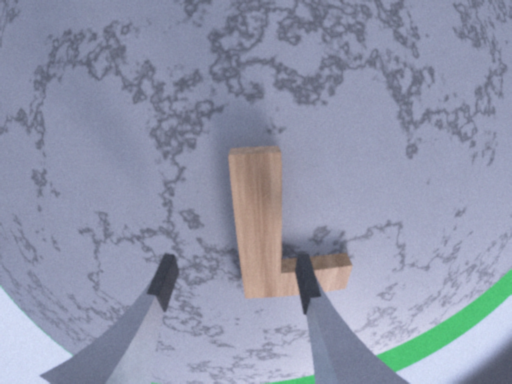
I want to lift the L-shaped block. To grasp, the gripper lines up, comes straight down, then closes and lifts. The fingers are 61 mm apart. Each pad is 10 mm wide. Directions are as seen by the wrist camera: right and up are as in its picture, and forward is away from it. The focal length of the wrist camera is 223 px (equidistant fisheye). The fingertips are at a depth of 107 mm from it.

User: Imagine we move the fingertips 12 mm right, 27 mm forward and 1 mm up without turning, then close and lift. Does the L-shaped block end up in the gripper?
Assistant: Yes.

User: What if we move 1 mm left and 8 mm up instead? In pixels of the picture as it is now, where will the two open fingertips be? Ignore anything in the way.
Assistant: (174, 248) and (293, 248)

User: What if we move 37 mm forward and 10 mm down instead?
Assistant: (196, 259) and (285, 259)
